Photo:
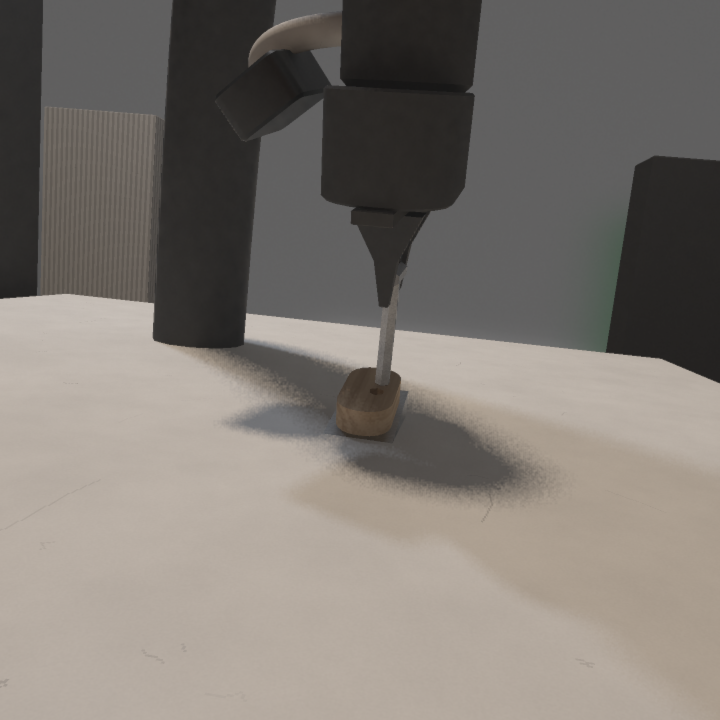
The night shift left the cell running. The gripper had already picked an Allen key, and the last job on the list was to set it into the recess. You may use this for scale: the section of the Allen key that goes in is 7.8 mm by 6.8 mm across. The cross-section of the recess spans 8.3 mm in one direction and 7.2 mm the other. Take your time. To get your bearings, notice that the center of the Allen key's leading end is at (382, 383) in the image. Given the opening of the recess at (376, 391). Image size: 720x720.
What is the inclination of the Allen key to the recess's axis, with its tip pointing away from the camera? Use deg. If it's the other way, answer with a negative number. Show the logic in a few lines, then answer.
If it were straight, the Allen key would be seen about 65° from end-on
It's seen about 67° from end-on
Its rear end leans 67 - 65 = 2° away from the camera, so its tip points towards the camera
Final answer: -2

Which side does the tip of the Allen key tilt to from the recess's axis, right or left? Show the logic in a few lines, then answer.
Tip at (382, 383)
30 mm back along its center line: (387, 328)
If it were straight, that would be at (385, 328)
The difference has a component of 2.0 px right
At about 2.02 px/mm, that's 2.0 / 2.02 = 1.0 mm
Its rear end leans asin(1.0 / 30) = 2° that way, so its tip points left
Final answer: Left

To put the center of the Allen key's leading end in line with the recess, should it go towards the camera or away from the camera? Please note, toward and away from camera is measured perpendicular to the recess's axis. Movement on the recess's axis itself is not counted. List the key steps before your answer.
Tip at (382, 383), recess at (376, 391)
Gap along the axis ≈ 2.2 mm
Pushed straight in, it lands at (381, 387)
Its miss has a component of 4.7 px away from the camera
Scale that way ≈ 0.84 px/mm
Offset = 4.7 / 0.84 = 5.6 mm
Final answer: Towards

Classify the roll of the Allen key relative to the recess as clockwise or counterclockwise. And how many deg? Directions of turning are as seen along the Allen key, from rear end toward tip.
Can't tell exactly from this view: somewhere between 7° clockwise and 24° counterclockwise. I'd look again from closer, or from another side.
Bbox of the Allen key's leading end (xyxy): [376, 381, 388, 385]
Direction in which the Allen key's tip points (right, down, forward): [-0.08, 0.93, 0.37]
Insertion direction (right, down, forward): [-0.05, 0.92, 0.39]
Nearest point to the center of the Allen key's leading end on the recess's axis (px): (376, 387)
